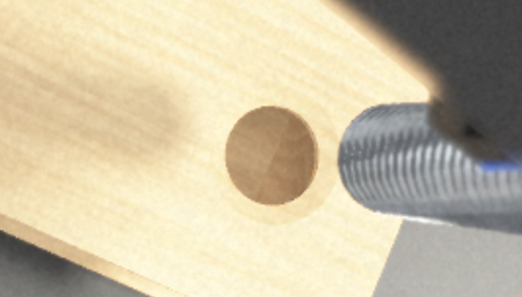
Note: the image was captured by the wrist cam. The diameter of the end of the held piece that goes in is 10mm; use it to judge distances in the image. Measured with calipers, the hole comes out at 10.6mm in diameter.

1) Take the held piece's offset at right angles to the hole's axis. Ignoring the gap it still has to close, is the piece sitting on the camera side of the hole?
No
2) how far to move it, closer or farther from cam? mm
closer, 1.2 mm
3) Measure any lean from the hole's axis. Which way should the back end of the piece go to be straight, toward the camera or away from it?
Away from the camera, by 2°.
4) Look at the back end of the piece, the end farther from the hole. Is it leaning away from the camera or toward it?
Toward it
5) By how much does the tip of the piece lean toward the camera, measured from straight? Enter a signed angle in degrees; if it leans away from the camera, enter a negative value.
-2°
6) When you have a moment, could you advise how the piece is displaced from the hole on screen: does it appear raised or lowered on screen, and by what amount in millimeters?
Lowered, 1.0 mm
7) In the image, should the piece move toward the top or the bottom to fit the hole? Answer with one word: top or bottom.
top
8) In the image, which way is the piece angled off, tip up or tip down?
Tip up
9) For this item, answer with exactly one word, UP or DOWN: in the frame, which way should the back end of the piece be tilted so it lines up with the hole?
UP
